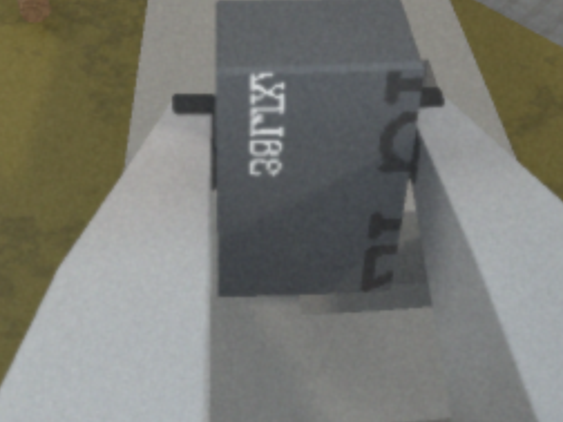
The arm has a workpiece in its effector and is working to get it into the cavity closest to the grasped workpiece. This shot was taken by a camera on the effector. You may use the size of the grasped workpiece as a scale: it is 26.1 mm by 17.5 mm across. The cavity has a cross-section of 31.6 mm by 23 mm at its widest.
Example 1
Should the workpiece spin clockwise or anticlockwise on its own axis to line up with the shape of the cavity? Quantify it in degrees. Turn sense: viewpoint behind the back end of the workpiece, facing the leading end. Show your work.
Across its leading end, its midline runs from (222, 258) to (377, 253)
Matched to the cavity, that would run from (222, 258) to (377, 253)
So it's rolled about 0°
So: 0°
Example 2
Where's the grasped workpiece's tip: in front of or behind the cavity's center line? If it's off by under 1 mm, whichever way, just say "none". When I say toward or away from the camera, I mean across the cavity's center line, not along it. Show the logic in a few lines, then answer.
Leading end at (300, 257), cavity at (389, 259)
Gap along the axis ≈ 7.3 mm
Pushed straight in, it lands at (298, 285)
Its miss has a component of 34.5 px toward the viewer
Scale that way ≈ 4.33 px/mm
Offset = 34.5 / 4.33 = 8.0 mm
So: In front
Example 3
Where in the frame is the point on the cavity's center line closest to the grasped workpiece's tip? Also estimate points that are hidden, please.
(393, 230)
